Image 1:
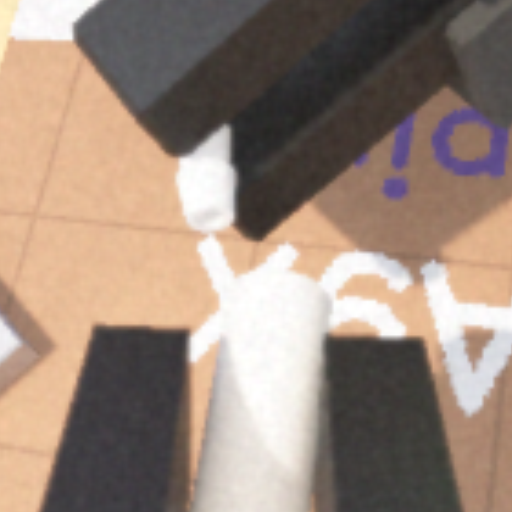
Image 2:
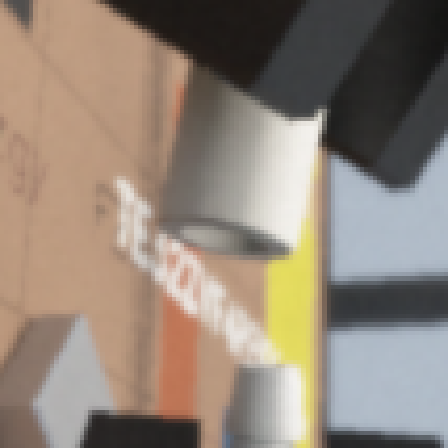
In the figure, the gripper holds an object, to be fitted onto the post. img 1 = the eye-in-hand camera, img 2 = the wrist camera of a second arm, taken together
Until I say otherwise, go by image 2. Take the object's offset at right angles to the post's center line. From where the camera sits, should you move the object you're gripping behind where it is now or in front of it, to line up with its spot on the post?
Behind
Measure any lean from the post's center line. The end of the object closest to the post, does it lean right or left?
It leans left.
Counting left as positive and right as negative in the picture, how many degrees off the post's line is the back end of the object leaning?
-7°
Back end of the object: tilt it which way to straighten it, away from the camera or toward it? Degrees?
Toward the camera, 12°
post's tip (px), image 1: (210, 218)
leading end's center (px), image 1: (280, 297)
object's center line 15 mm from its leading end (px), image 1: (263, 414)
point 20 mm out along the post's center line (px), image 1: (224, 368)
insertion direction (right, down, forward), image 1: [-0.06, -0.84, 0.53]
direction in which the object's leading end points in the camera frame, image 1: [0.18, -0.83, 0.54]
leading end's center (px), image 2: (224, 241)
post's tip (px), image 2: (268, 365)
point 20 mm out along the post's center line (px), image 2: (284, 143)
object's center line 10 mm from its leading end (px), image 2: (247, 130)
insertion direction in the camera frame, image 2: [-0.07, 1.00, 0.06]
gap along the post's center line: 10.8 mm
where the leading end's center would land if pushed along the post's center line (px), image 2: (215, 366)
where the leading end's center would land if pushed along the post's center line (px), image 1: (270, 220)
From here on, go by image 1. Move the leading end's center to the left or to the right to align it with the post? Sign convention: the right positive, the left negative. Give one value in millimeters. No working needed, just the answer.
-7.3
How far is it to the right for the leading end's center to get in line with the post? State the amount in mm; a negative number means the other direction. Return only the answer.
-7.3
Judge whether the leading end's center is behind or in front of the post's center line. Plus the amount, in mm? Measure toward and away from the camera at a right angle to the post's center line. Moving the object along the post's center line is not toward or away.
1.9 mm behind
